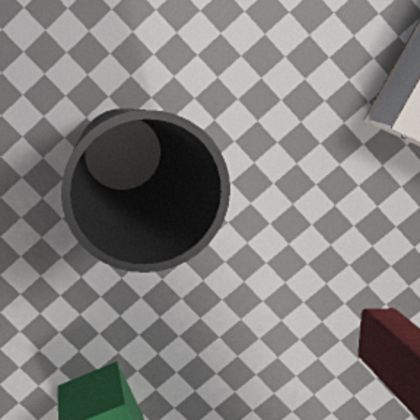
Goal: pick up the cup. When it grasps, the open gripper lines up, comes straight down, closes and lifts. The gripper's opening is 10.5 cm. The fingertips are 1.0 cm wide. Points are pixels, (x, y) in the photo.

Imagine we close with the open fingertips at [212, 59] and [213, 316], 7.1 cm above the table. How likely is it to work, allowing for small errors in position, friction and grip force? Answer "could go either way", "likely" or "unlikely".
unlikely
